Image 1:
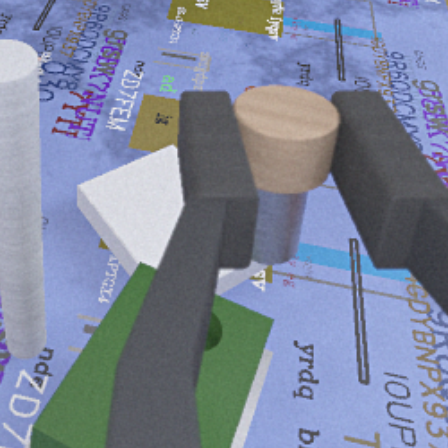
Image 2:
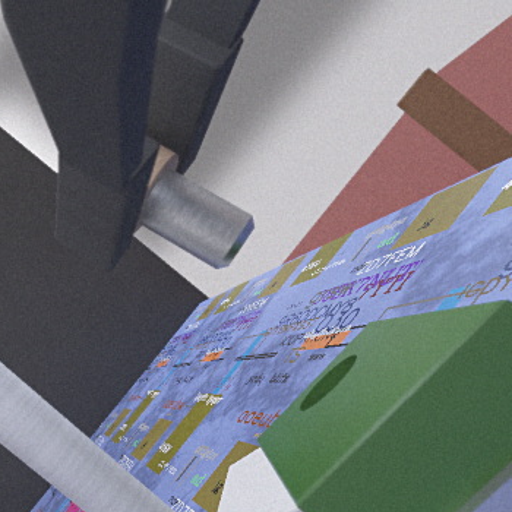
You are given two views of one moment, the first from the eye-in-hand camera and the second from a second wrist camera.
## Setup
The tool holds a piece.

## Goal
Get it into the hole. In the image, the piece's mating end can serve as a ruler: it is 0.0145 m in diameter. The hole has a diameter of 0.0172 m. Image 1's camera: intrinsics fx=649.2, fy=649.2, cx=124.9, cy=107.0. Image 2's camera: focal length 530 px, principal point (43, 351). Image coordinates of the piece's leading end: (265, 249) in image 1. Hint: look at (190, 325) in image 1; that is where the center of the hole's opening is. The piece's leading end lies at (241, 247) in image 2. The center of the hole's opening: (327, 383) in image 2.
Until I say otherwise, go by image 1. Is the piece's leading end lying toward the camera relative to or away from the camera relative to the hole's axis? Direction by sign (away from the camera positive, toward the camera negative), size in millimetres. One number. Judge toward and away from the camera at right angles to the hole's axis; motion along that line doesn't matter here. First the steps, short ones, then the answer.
Image 1: tip at (265, 249), hole at (190, 325)
Image 2: tip at (241, 247), hole at (327, 383)
Let g be the gap along the axis, d the offset away from image 1's camera, and s the offset to the right in image 1
s ≈ 11.8 mm
In image 1 it looks 21.5 mm out along the axis: 0.68 g + 0.73 d - 0.03 s = 21.5
In image 2 it looks 34.0 mm out along the axis: 0.98 g + 0.19 d + 0.03 s = 34.0
Solving: g = 34.8 mm, d = -2.5 mm
Final answer: -2.5
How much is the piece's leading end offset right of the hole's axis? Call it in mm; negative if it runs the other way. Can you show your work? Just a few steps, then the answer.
Tip at (265, 249), hole at (190, 325)
Gap along the axis ≈ 34.6 mm
Pushed straight in, it lands at (232, 348)
Its miss has a component of 46.2 px right
Scale that way ≈ 3.9 px/mm
Offset = 46.2 / 3.9 = 11.8 mm
Final answer: +11.8
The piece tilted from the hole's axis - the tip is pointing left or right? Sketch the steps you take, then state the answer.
Tip at (265, 249)
30 mm back along its center line: (281, 141)
If it were straight, that would be at (300, 142)
The difference has a component of 19.1 px left
At about 4.92 px/mm, that's 19.1 / 4.92 = 3.9 mm
Its tail end leans asin(3.9 / 30) = 7° that way, so its tip points right
Final answer: right
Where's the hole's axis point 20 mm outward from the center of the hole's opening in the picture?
(206, 270)
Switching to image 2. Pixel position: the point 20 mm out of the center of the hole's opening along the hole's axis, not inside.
(255, 326)
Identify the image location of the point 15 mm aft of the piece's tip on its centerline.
(186, 215)
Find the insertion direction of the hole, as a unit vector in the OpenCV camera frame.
[0.73, 0.65, -0.21]
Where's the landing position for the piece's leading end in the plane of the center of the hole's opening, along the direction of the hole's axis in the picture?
(368, 342)
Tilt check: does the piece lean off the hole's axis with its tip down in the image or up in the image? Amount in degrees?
7° up
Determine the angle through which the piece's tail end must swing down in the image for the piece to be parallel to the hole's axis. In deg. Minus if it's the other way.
-7
